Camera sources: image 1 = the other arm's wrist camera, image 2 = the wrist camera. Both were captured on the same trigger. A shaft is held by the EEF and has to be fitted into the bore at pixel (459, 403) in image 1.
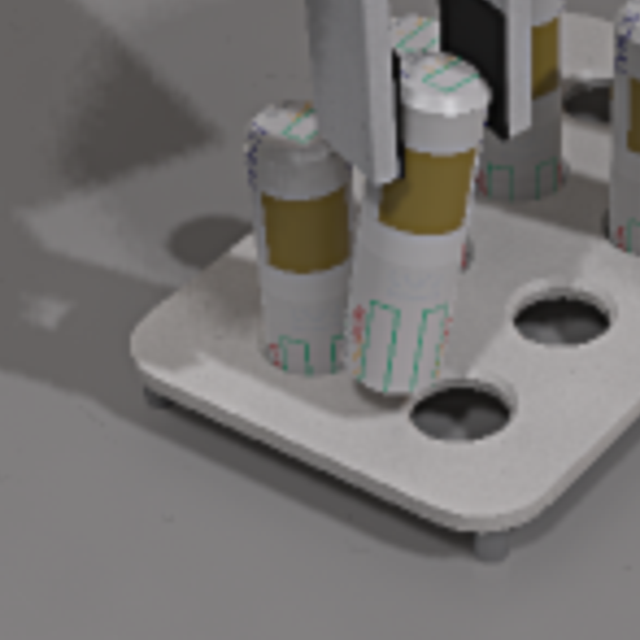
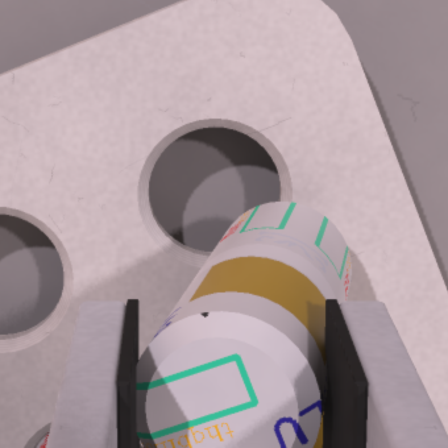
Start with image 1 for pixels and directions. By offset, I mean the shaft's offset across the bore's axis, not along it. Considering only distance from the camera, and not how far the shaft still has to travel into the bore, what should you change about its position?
Move it closer to the camera
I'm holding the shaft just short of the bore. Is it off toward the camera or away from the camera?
It's off away from the camera.
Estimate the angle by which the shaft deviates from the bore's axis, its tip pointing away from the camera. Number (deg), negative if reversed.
-3
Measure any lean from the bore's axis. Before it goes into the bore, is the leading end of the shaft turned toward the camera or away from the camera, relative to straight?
toward
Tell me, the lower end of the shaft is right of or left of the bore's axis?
Left
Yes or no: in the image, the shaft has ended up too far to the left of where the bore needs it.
Yes
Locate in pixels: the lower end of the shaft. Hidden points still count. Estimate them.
(390, 370)
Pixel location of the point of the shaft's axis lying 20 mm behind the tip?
(409, 246)
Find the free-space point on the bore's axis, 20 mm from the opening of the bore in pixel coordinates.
(455, 285)
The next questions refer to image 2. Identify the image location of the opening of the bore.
(215, 194)
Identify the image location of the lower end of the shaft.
(285, 264)
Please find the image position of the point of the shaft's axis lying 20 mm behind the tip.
(262, 317)
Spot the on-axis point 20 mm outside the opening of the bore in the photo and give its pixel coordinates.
(220, 245)
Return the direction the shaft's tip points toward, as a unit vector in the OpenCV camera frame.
[0.18, -0.14, 0.97]
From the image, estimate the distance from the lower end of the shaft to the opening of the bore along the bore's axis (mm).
4.8
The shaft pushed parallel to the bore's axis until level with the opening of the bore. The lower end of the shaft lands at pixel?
(281, 252)
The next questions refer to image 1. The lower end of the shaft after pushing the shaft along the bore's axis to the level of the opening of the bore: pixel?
(391, 397)
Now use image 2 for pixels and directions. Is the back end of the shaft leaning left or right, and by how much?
Left, 10°
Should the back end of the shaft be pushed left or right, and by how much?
Right, 10°
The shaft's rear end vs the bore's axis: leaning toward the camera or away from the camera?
Toward
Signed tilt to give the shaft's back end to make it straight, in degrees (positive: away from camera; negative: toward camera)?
+5°
